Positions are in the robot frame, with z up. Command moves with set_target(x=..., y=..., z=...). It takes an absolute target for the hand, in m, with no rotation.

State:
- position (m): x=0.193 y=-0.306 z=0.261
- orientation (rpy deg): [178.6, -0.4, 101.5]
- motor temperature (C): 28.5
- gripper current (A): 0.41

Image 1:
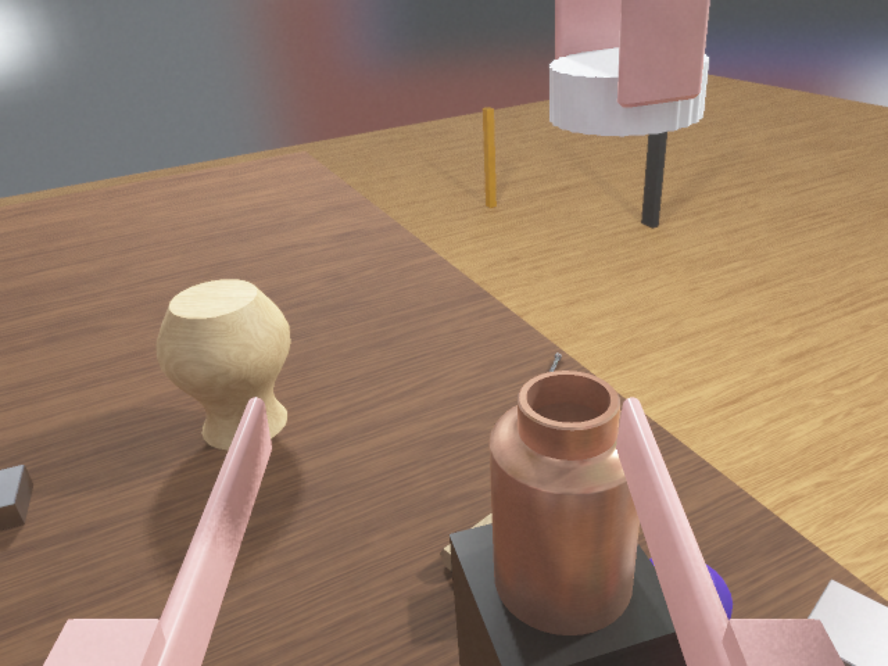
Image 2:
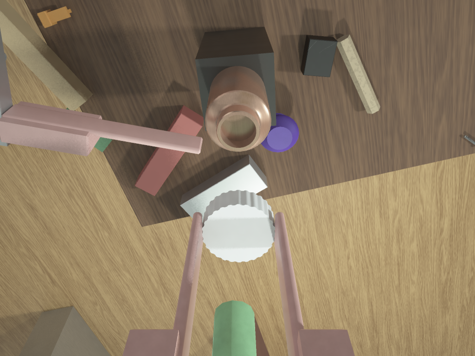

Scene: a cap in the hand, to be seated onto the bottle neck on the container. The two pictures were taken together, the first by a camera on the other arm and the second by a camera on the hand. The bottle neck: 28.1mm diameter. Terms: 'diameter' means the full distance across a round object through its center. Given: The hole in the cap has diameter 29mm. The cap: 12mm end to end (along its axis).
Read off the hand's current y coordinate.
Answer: -0.306 m
